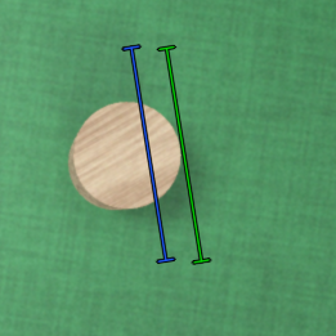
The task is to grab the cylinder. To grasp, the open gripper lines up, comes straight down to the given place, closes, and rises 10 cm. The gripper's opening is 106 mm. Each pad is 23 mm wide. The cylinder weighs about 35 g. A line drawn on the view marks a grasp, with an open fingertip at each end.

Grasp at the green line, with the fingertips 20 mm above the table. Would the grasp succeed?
No.
